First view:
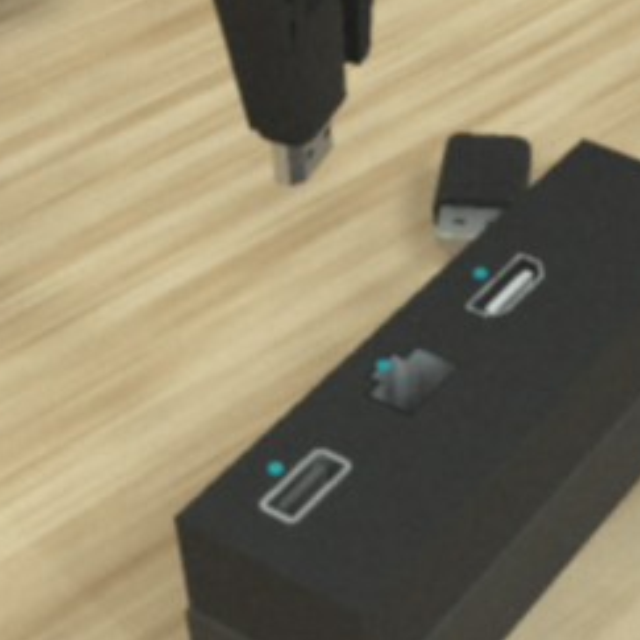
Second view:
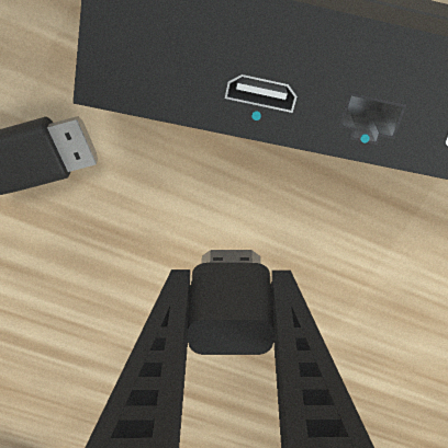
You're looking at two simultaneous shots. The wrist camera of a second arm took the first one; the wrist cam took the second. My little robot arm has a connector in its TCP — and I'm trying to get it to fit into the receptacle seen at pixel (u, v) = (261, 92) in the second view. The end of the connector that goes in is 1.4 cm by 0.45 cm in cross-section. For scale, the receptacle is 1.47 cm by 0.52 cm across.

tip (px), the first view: (307, 162)
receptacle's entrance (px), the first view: (509, 286)
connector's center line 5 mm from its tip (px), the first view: (305, 136)
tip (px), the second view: (231, 257)
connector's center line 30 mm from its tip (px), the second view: (230, 337)
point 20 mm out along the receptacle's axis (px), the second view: (265, 127)
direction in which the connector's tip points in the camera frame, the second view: [-0.02, -0.56, 0.83]
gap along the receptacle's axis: 9.3 mm
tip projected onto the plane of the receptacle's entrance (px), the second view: (231, 237)
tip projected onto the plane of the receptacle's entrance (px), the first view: (311, 209)
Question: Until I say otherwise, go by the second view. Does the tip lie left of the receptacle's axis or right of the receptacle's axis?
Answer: left
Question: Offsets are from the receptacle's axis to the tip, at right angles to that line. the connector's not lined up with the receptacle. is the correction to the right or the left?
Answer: to the right
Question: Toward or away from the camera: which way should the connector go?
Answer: Toward the camera
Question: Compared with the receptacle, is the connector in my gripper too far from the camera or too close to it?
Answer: It's too far from the camera.
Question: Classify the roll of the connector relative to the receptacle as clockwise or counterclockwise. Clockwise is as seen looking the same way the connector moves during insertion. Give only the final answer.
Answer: counterclockwise
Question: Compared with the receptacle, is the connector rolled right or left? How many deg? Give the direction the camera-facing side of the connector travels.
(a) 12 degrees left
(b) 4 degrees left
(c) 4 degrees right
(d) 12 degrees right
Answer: a
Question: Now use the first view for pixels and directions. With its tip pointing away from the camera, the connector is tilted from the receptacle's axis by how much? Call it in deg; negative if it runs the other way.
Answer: 0
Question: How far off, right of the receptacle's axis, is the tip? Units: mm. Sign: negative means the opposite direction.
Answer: -30.8
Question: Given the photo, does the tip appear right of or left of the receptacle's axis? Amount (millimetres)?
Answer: left, 30.8 mm
